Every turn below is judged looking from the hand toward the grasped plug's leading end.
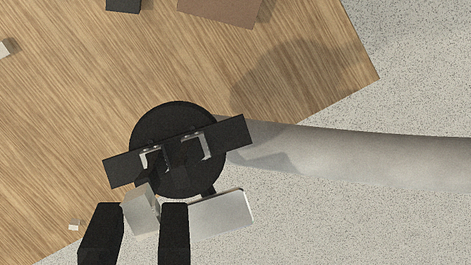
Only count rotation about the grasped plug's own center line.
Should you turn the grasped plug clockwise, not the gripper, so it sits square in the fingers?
yes
